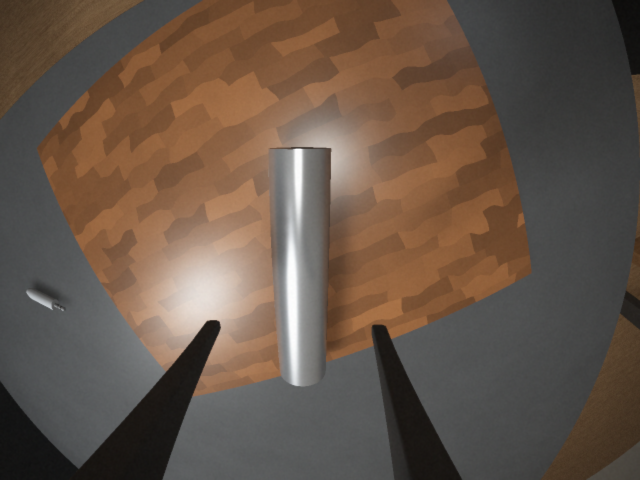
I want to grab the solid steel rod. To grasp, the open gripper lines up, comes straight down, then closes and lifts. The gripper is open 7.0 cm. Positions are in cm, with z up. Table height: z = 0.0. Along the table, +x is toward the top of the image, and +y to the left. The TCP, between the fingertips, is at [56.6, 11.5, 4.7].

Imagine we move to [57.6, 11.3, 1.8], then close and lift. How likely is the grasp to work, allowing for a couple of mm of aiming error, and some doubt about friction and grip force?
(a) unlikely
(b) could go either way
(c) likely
b

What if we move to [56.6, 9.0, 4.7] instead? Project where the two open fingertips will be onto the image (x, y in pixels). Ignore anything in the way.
[270, 327] and [422, 327]

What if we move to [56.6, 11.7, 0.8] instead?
[236, 286] and [357, 288]

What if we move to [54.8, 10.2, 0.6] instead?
[264, 311] and [381, 312]

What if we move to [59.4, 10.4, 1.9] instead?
[250, 248] and [389, 249]

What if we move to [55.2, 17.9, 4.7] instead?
[122, 333] and [236, 348]

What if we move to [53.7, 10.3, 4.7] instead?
[250, 371] and [387, 373]

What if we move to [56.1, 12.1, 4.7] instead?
[209, 332] and [355, 338]
